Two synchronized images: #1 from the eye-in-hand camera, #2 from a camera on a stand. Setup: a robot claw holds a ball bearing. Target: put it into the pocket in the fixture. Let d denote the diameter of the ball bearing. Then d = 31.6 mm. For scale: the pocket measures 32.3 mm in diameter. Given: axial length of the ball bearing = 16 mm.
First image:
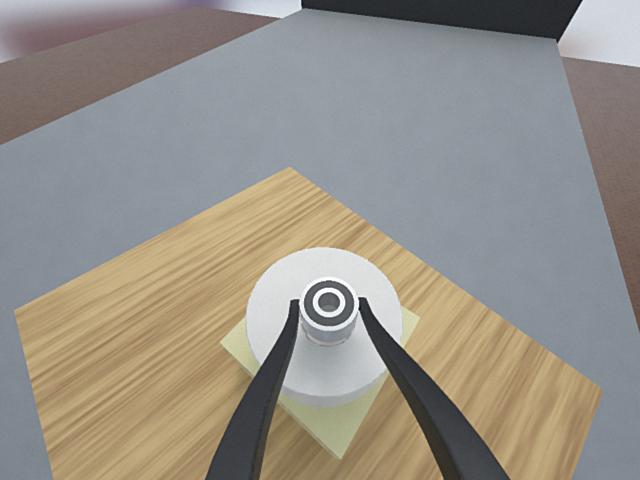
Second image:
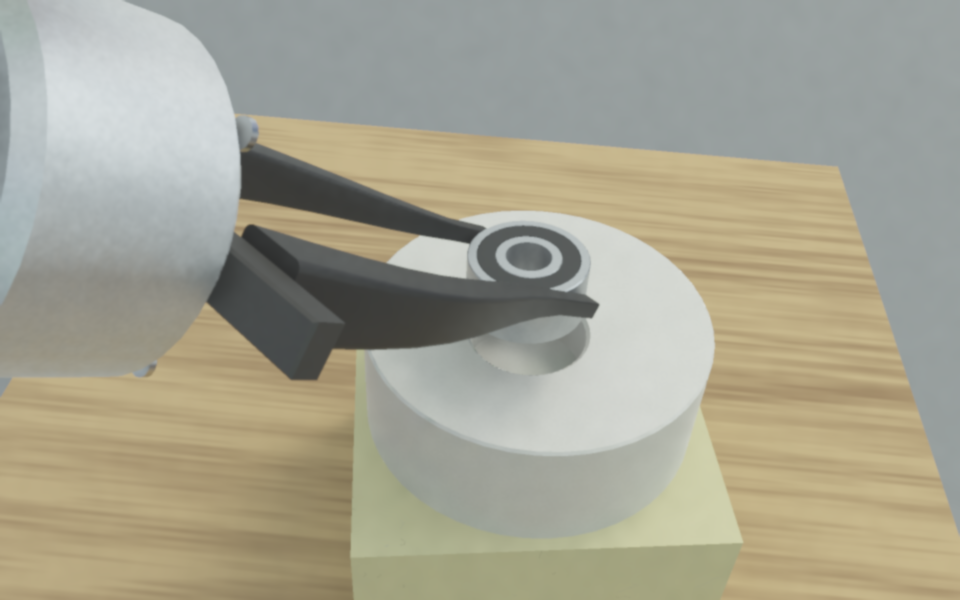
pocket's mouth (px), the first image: (327, 318)
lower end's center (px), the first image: (328, 314)
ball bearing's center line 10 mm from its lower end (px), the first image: (328, 306)
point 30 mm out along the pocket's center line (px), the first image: (329, 295)
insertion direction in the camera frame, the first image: [-0.01, 0.63, 0.78]
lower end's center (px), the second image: (524, 302)
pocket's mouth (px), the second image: (528, 329)
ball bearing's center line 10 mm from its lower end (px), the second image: (527, 273)
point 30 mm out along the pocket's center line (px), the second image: (537, 244)
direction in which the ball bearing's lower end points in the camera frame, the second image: [-0.04, 0.76, 0.65]
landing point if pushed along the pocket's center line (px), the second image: (521, 334)
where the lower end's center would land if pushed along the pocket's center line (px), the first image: (328, 322)
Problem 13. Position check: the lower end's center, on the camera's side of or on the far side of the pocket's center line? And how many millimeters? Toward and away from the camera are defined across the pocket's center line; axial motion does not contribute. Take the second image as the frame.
2.3 mm to the camera's side
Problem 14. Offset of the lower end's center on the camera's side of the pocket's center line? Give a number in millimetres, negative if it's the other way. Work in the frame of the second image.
2.3
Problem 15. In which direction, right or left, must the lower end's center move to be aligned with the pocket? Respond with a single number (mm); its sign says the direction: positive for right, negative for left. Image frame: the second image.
1.8
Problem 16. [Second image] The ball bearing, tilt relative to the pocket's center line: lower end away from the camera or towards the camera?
towards
